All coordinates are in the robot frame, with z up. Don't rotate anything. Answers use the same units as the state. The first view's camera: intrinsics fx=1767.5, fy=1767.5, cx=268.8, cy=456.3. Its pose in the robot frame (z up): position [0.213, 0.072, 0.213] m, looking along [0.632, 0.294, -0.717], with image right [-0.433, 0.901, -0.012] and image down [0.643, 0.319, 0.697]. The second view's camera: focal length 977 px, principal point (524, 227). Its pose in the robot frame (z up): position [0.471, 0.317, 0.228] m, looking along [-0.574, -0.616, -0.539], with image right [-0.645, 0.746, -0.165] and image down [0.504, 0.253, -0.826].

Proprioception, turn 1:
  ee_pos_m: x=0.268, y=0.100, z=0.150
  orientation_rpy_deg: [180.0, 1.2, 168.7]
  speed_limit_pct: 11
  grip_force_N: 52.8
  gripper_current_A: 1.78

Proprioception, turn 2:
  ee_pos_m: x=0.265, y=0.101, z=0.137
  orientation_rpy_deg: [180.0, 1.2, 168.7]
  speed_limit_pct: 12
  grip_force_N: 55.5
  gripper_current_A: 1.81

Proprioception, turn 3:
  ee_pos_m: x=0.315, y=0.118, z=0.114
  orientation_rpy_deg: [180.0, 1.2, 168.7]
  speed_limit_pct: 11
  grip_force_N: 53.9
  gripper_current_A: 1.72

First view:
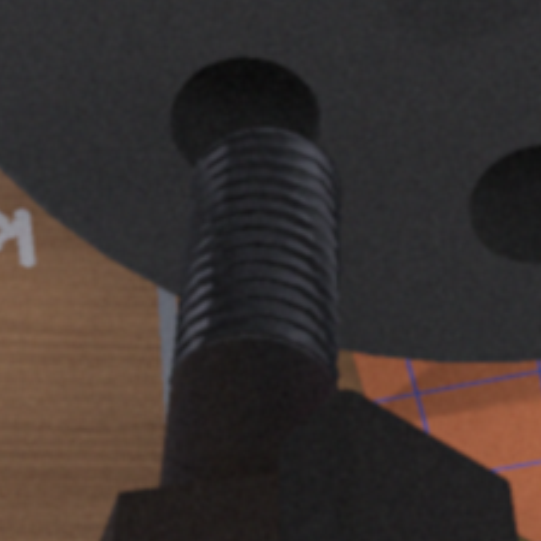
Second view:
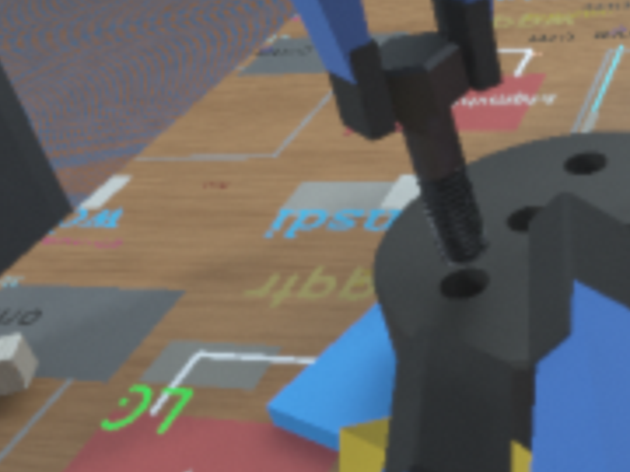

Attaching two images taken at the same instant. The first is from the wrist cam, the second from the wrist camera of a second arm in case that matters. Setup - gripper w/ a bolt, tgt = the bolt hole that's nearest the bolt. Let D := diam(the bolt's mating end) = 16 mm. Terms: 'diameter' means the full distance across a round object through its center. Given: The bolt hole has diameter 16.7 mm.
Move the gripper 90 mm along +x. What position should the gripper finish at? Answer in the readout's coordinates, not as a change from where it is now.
x=0.405, y=0.118, z=0.114
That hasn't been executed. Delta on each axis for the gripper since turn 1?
x=0.047, y=0.018, z=-0.036
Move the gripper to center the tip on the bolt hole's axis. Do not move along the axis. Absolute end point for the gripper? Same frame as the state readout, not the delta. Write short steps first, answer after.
Now at x=0.315, y=0.118, z=0.114
Move by x=0.002, y=-0.002, z=0.000
x: 0.315 + 0.002 = 0.317
y: 0.118 - 0.002 = 0.116
z: 0.114 + 0.000 = 0.114
Answer: x=0.317, y=0.116, z=0.114
